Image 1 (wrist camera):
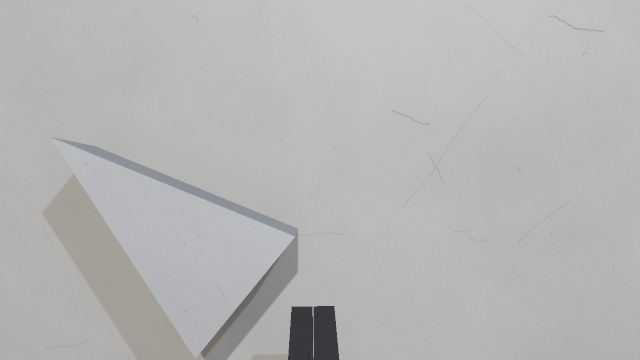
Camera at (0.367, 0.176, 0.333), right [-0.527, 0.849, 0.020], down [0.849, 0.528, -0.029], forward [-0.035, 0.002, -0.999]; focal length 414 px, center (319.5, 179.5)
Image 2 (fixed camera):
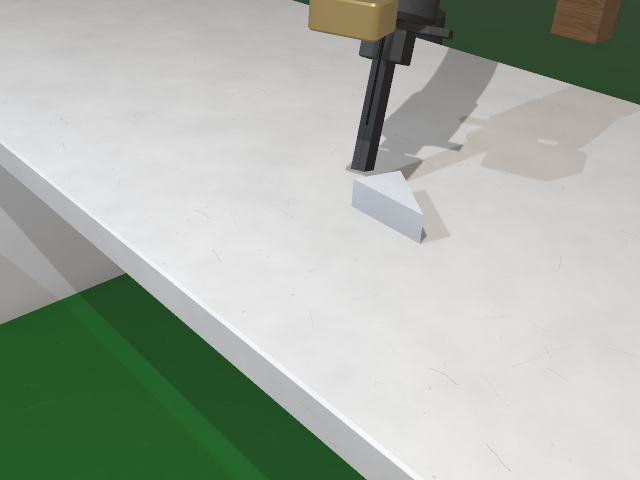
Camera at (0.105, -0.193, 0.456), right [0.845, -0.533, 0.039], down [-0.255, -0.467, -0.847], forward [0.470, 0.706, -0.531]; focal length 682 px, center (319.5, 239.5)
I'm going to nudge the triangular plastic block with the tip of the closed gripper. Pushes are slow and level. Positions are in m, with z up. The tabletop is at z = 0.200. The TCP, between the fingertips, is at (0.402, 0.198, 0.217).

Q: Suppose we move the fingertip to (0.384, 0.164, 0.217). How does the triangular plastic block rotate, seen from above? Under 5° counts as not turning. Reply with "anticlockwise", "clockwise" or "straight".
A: anticlockwise
